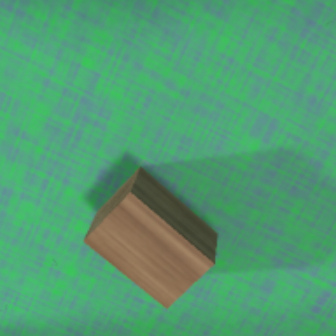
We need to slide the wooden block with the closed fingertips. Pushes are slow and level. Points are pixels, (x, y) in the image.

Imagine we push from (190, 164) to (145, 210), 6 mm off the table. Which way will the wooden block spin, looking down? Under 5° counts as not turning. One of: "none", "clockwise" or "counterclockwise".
counterclockwise
